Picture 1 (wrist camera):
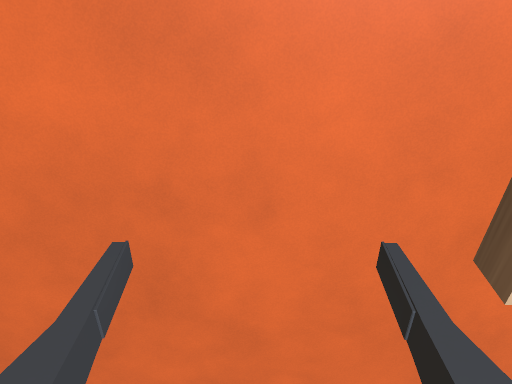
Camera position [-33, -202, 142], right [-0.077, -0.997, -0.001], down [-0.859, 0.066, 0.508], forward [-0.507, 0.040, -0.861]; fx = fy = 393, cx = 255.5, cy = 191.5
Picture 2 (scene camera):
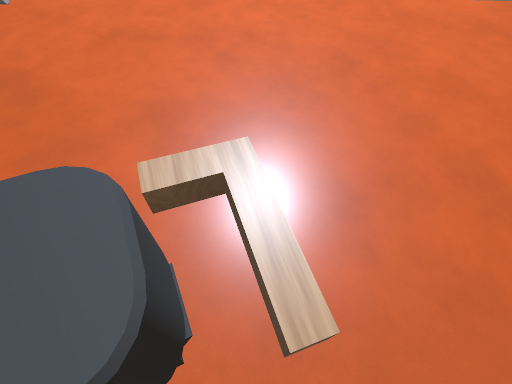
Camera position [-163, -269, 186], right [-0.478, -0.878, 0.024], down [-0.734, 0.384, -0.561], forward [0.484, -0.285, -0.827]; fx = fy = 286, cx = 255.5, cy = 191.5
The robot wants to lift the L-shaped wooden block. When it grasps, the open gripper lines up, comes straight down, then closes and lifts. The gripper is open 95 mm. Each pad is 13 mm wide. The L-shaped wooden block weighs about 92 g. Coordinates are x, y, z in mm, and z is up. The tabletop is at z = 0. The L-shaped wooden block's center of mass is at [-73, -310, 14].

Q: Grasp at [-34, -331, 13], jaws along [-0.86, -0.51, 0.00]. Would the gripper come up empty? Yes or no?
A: Yes
